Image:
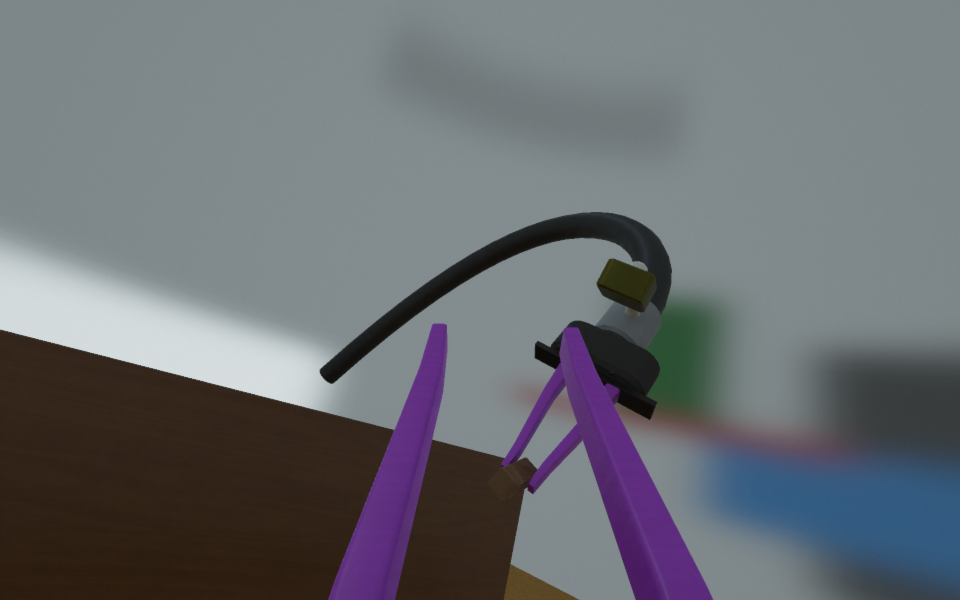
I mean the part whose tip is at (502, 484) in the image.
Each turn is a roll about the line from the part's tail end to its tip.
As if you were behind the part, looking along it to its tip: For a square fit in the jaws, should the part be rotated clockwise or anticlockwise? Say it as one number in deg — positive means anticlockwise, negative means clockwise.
-15
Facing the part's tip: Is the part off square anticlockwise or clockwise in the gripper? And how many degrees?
15° clockwise
